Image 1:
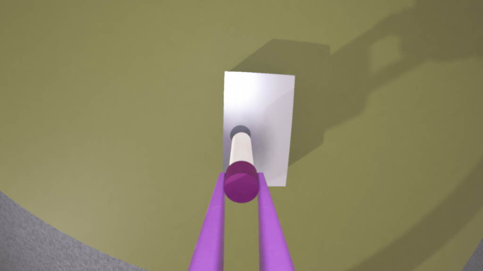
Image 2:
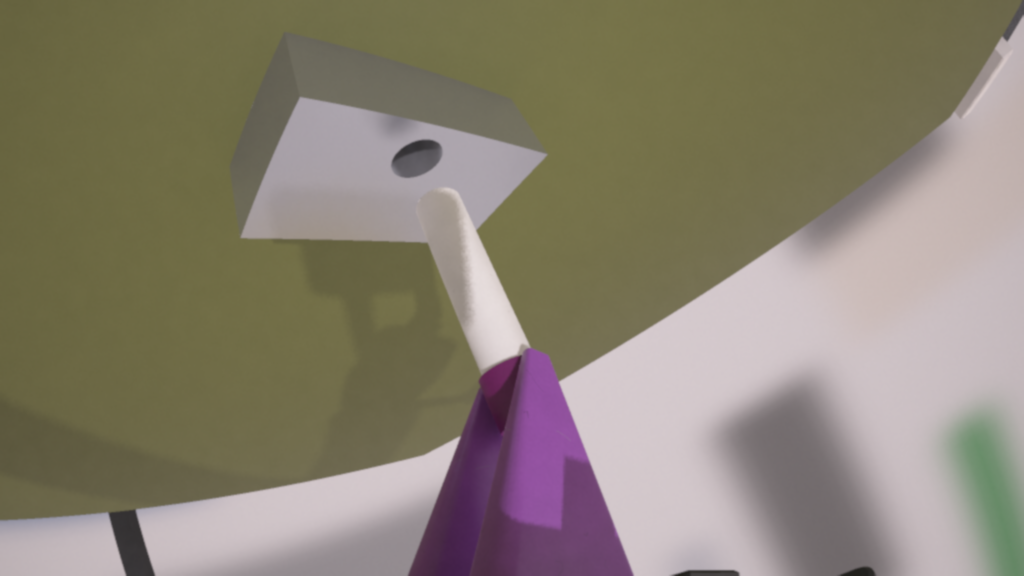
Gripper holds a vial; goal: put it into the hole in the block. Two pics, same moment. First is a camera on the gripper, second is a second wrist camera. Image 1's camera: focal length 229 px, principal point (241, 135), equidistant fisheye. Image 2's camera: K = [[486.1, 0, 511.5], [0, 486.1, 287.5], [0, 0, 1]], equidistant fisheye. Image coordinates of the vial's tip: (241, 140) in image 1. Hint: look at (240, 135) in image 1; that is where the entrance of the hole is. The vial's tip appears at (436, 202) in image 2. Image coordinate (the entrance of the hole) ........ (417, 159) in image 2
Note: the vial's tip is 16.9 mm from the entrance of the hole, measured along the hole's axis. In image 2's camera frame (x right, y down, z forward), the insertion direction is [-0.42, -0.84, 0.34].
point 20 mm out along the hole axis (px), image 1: (241, 141)
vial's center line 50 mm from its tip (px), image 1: (241, 172)
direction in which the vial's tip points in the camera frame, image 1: [0.00, -0.30, 0.95]
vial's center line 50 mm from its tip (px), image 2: (505, 360)
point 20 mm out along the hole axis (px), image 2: (440, 210)
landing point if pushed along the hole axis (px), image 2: (417, 159)
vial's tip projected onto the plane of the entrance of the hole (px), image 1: (240, 135)

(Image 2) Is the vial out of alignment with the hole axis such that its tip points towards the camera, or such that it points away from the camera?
away

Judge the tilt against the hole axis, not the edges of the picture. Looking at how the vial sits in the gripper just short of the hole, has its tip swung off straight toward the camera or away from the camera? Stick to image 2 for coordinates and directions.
Its tip has swung 5° away from the camera.

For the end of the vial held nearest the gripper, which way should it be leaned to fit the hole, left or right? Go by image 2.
right
